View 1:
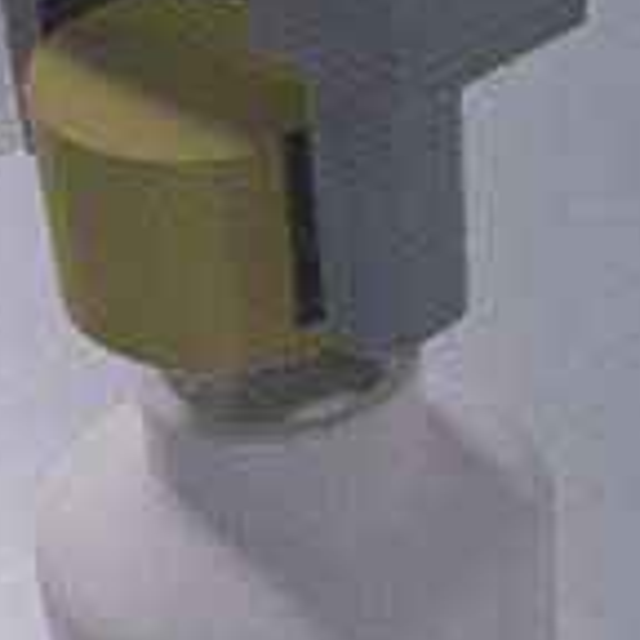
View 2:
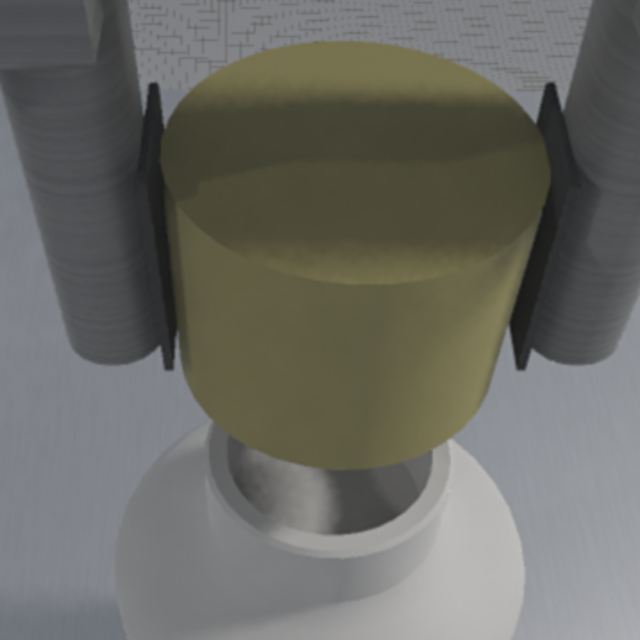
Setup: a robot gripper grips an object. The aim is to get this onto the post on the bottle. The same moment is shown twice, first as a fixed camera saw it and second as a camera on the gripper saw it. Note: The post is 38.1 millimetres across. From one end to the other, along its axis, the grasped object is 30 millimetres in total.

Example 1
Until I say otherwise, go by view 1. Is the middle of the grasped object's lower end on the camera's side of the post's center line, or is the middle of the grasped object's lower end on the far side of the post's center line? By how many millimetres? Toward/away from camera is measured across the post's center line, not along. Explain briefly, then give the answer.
View 1: lower end at (233, 271), post at (277, 351)
View 2: lower end at (336, 348), post at (329, 450)
Let g be the gap along the axis, d the offset away from view 1's camera, and s the offset to the right in view 1
s ≈ -4.5 mm
In view 1 it looks 10.6 mm out along the axis: 0.81 g + 0.58 d + 0.01 s = 10.6
In view 2 it looks -0.4 mm across the axis (right is positive): 0.86 d - 0.52 s = -0.4
Solving: g = 15.4 mm, d = -3.2 mm
Final answer: 3.2 mm to the camera's side

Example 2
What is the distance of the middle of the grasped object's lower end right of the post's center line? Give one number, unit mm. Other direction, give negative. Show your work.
Lower end at (233, 271), post at (277, 351)
Gap along the axis ≈ 15.4 mm
Pushed straight on, it lands at (245, 369)
Its miss has a component of 34.1 px left
Scale that way ≈ 7.64 px/mm
Offset = 34.1 / 7.64 = 4.5 mm
Final answer: -4.5

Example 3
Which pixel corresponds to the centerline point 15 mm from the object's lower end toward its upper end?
(221, 170)

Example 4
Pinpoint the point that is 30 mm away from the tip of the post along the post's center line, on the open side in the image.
(256, 156)

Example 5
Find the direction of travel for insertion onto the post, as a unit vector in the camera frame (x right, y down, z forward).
[0.02, 0.78, 0.63]

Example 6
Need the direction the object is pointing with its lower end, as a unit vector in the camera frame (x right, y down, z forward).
[0.02, 0.78, 0.63]

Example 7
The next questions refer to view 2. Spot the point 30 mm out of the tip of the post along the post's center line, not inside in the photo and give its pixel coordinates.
(345, 291)

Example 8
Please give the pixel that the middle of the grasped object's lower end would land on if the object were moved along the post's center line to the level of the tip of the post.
(329, 422)
